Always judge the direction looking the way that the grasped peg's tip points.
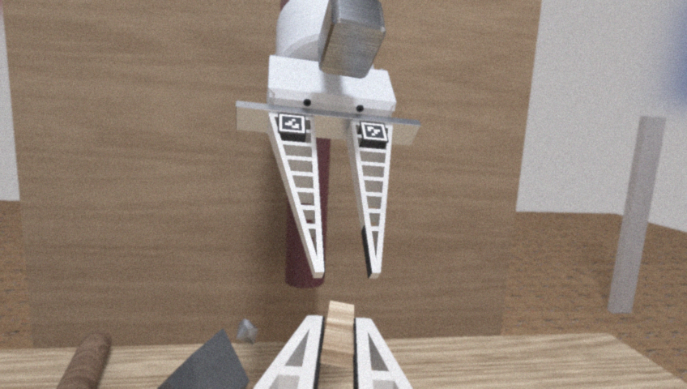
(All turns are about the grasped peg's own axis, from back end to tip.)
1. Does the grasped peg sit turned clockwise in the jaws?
Yes
